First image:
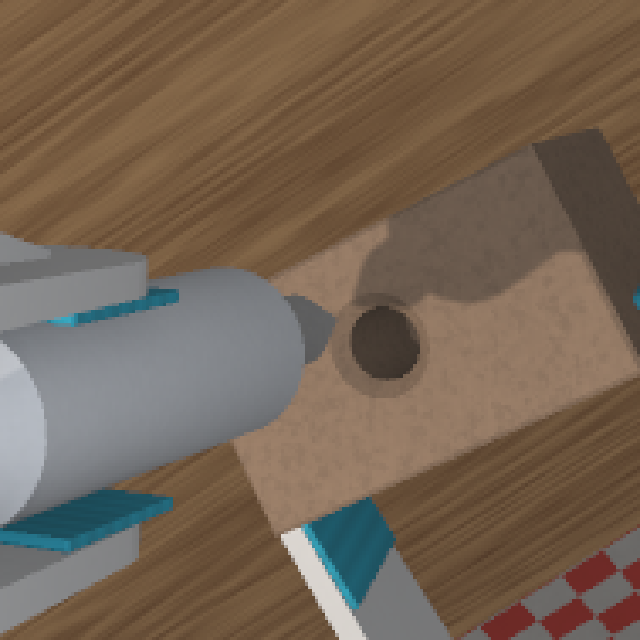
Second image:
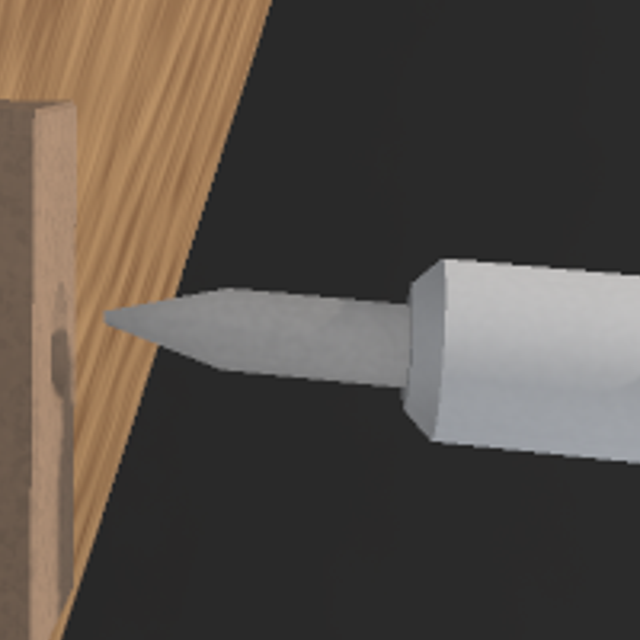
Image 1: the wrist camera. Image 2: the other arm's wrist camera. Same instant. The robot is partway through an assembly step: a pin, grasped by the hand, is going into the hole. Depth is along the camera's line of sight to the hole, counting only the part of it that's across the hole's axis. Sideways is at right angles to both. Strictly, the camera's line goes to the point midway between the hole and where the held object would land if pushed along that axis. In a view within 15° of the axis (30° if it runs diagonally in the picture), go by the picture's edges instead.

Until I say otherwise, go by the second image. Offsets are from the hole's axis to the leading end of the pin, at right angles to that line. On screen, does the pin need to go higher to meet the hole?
No

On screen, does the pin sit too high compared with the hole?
Yes

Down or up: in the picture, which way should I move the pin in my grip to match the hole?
down

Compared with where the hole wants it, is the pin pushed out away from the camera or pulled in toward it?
Pushed out

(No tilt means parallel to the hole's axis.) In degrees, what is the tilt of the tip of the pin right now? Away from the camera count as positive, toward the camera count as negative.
-2°

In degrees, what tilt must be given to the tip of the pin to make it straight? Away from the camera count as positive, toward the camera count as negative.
+2°

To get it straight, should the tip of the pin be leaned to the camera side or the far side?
Lean it 2° to the far side.

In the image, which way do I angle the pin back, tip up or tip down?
Tip down

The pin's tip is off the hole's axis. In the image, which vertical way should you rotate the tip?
Down

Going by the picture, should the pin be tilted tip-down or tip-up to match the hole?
tip-down
